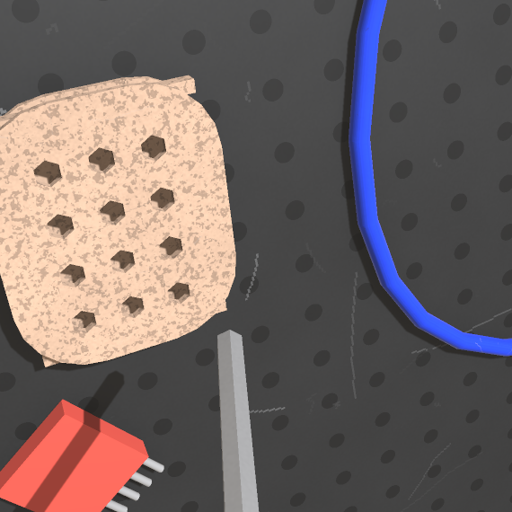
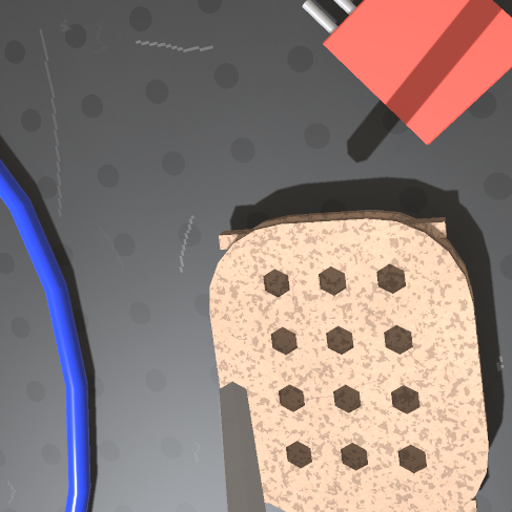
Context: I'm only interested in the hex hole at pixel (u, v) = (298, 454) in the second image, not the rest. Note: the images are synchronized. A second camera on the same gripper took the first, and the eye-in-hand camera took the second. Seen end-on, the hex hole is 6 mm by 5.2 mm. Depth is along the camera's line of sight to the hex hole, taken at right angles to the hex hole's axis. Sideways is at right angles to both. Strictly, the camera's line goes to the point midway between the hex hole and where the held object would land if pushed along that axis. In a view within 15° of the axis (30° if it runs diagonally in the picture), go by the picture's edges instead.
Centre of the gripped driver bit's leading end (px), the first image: [229, 340]
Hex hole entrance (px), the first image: [153, 148]
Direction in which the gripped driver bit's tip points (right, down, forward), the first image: [0.00, -0.41, 0.91]
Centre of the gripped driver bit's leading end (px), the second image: [232, 396]
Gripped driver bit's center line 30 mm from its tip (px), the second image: [243, 494]
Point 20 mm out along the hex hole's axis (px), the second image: [277, 511]
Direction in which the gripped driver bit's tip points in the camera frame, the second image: [0.00, -0.07, 1.00]
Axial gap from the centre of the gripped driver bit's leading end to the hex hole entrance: 0.0333 m
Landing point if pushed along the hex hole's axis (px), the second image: [278, 323]
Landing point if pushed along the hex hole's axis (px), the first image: [176, 261]
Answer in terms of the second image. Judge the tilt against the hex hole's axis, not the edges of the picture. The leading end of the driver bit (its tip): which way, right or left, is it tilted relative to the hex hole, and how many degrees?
Left, 16°
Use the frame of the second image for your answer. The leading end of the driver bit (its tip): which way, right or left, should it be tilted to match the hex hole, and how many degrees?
Right, 16°
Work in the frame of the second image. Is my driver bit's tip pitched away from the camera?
Yes.
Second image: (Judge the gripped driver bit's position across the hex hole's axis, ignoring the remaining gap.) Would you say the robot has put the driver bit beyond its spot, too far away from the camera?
No
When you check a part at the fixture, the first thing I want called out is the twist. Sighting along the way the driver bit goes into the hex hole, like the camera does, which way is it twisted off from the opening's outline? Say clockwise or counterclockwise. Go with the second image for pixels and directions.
clockwise
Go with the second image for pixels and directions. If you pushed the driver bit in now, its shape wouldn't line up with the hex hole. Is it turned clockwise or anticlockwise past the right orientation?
It's turned clockwise past it.
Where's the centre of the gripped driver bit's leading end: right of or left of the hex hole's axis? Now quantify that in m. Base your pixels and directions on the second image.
Left, 0.0149 m
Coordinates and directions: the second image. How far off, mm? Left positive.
14.9 mm
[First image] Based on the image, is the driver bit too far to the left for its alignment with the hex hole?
No
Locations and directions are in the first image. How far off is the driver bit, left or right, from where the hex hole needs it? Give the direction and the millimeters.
4.7 mm right
